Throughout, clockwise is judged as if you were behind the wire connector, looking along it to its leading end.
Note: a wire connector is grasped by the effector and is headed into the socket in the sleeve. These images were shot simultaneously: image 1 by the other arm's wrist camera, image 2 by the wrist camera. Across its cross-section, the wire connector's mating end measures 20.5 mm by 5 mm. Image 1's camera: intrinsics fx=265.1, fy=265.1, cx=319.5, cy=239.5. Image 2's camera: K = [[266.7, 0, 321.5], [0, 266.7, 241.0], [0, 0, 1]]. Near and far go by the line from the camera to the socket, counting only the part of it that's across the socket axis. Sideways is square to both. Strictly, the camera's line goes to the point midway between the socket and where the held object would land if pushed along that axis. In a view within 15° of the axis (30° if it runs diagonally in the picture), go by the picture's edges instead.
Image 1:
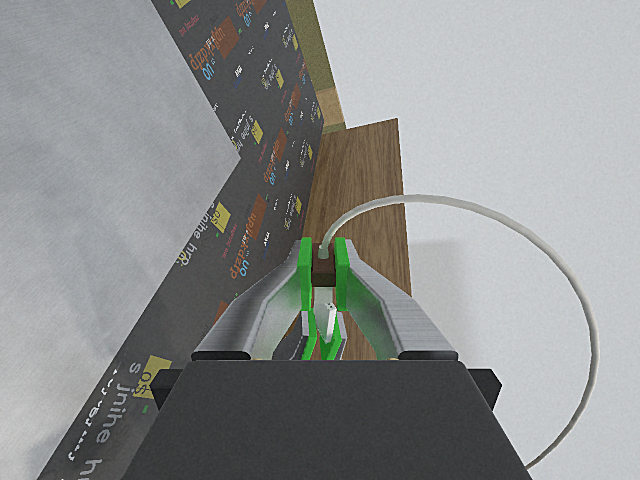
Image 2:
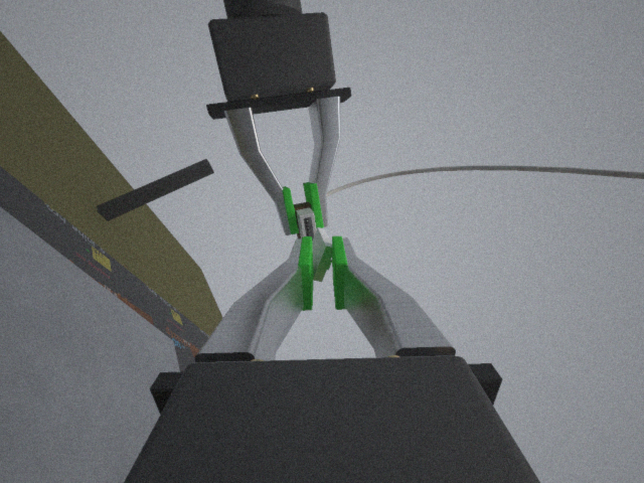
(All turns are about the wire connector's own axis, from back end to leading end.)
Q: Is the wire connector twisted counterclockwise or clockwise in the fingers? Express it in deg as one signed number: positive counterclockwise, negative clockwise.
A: -21
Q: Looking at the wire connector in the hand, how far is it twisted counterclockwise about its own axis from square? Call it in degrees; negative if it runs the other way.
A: -21
